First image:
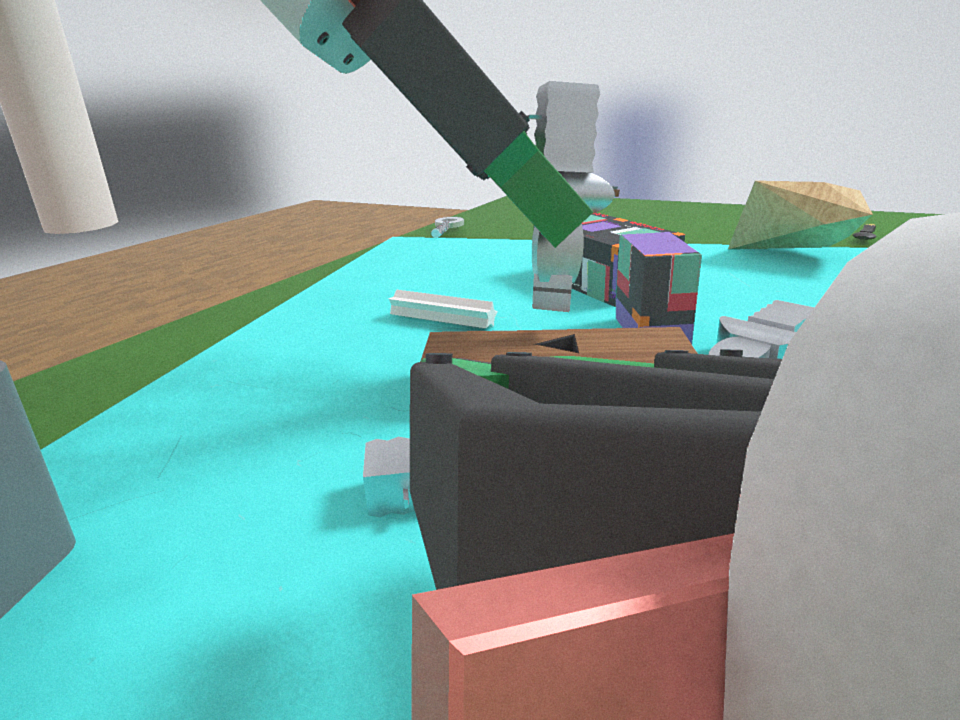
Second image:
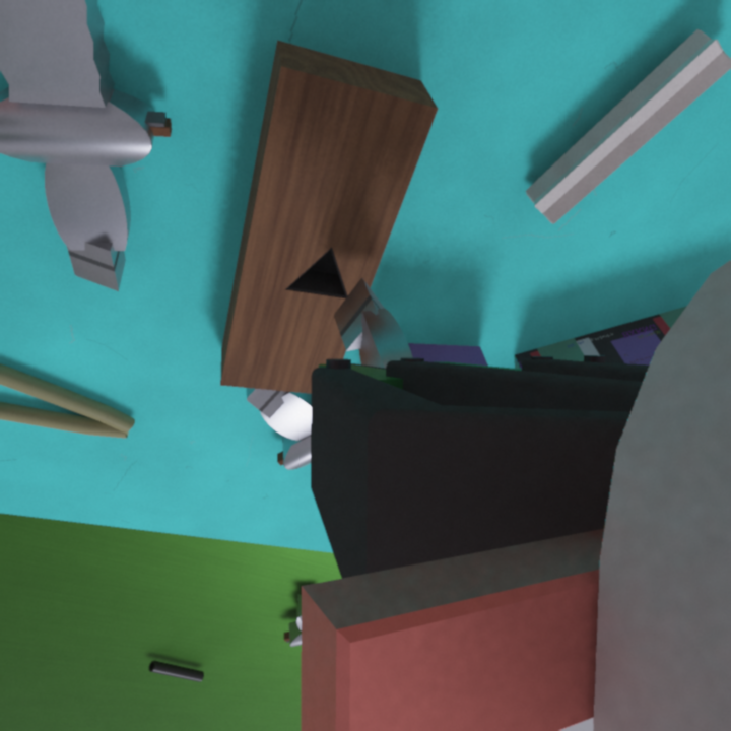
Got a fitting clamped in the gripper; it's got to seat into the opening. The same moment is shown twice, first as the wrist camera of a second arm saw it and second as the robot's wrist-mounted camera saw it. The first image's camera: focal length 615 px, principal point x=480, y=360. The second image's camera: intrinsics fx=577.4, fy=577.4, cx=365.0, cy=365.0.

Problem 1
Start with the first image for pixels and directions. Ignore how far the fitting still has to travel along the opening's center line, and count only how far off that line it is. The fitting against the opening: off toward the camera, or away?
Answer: away

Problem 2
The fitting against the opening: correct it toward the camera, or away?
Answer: toward the camera

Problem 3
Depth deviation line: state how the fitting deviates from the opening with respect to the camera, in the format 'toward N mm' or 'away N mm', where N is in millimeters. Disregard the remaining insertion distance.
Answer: away 9.1 mm

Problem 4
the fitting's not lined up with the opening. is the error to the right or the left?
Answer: to the left

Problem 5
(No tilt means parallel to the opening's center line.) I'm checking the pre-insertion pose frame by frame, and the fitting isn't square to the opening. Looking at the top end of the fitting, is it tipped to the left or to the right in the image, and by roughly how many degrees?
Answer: To the right, about 3.2°

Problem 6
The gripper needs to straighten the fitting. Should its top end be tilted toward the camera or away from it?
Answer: toward

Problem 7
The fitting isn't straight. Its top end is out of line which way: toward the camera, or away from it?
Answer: away
